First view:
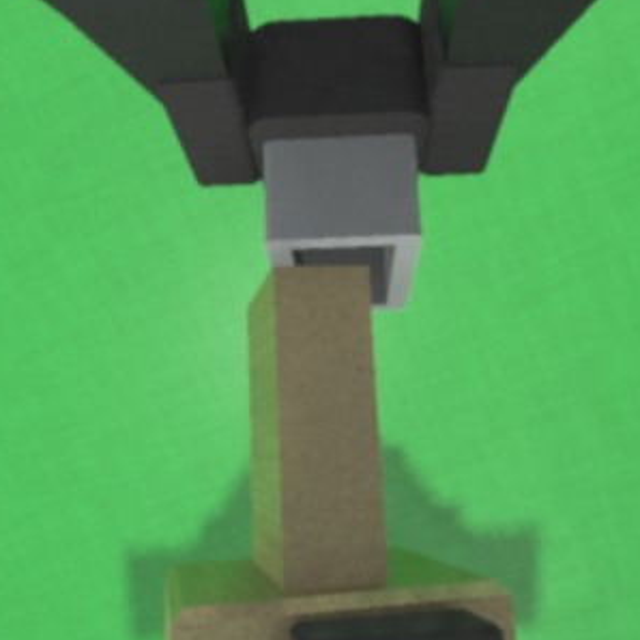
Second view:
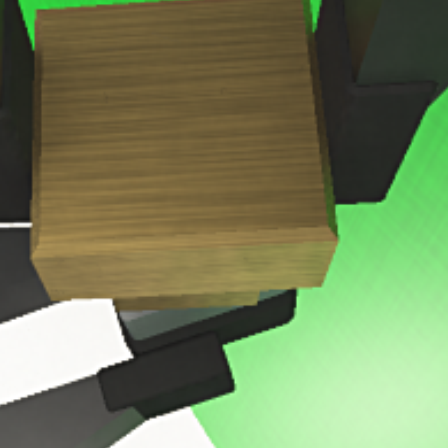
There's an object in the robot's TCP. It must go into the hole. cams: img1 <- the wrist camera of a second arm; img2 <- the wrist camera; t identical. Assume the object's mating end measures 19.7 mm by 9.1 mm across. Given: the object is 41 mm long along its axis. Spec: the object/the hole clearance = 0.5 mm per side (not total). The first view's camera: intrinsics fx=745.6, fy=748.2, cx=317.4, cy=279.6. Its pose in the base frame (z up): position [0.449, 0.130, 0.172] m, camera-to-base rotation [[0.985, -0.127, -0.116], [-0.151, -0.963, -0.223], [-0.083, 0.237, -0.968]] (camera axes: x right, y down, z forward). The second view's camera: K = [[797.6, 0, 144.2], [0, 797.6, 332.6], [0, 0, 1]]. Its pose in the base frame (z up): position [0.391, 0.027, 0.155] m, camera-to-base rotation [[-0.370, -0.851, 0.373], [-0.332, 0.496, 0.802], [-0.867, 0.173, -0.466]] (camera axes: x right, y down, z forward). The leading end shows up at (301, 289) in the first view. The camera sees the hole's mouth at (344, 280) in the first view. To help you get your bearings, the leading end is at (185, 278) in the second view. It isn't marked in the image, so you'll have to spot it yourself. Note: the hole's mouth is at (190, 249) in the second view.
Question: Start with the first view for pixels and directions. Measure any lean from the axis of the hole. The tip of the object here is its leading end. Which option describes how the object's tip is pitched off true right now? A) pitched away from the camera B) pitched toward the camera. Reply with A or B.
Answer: B
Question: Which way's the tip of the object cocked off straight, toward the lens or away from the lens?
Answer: Toward
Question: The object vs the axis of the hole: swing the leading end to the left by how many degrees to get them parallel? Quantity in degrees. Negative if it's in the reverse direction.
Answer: -1.0
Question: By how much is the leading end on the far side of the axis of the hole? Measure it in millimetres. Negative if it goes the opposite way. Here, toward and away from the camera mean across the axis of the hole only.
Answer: -2.0
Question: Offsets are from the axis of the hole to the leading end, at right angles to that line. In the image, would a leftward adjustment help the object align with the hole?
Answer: No
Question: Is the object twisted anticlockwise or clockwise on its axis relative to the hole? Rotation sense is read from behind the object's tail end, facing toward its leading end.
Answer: clockwise
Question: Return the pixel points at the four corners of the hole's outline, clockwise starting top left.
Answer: (290, 249), (396, 244), (387, 304), (304, 308)
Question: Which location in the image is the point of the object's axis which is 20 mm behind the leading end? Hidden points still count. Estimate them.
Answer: (309, 487)
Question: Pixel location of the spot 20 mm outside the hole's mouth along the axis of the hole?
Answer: (352, 471)
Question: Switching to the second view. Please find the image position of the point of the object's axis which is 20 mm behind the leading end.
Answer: (181, 213)
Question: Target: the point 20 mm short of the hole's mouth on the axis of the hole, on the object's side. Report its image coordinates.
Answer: (175, 186)
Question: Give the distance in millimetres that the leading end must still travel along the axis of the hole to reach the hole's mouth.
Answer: 1.5 mm
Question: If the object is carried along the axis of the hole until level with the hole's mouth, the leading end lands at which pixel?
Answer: (186, 282)
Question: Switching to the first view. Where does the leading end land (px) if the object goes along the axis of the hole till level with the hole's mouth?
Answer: (301, 275)
